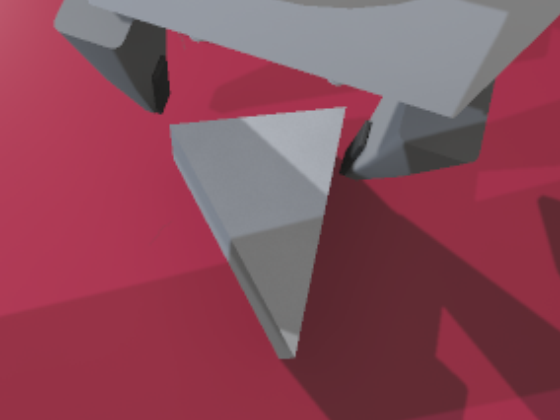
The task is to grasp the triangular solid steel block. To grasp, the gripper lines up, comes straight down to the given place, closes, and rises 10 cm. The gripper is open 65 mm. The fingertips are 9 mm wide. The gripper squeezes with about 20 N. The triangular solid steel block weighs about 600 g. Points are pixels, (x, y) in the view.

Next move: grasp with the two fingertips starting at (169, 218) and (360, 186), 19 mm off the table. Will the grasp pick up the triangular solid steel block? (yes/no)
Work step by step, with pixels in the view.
Way in: clear.
The fingers overlap it by 18 mm from their tips.
Width at the pads: 41 mm
Once gripped, the pads press on it about 20° from head-on.
Weight: about 600 g
Center of mass: (263, 203), 0 mm horizontally from the middle of where it's gripped
The pads can hold that.
Answer: yes
